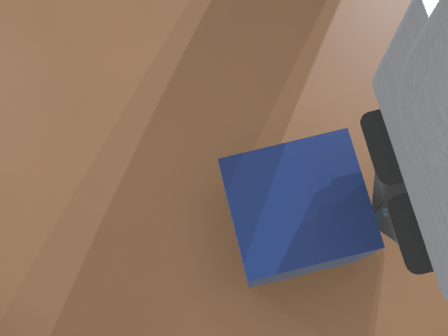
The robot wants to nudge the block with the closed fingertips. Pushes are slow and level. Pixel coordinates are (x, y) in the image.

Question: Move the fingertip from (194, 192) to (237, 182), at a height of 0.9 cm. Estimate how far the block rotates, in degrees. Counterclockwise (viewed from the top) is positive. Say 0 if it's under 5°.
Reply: -12
